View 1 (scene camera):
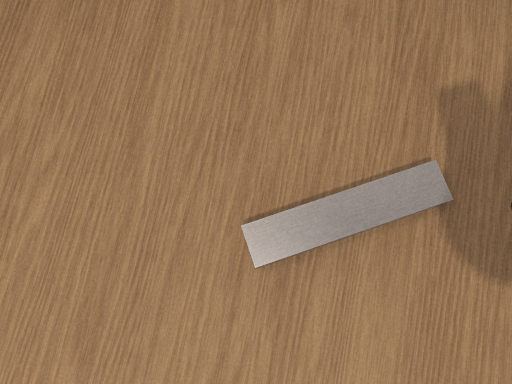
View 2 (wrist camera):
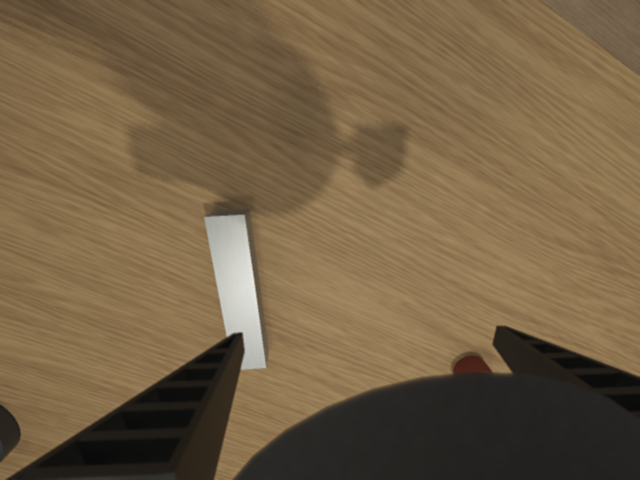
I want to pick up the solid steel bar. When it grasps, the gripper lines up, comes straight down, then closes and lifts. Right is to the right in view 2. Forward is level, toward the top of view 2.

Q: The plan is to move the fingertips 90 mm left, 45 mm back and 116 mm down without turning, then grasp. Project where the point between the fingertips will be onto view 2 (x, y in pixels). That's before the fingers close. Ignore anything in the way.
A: [229, 294]

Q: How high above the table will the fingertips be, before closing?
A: 9 mm

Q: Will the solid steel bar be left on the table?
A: No

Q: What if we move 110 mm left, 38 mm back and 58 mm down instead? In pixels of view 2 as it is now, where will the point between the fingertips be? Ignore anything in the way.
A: [169, 332]

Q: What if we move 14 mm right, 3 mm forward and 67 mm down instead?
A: [371, 262]

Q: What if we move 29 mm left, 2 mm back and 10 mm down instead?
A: [296, 327]

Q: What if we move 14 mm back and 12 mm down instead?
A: [363, 347]

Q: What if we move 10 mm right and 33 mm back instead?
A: [389, 402]

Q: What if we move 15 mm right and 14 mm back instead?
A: [404, 366]

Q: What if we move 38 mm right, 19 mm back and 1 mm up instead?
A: [458, 376]
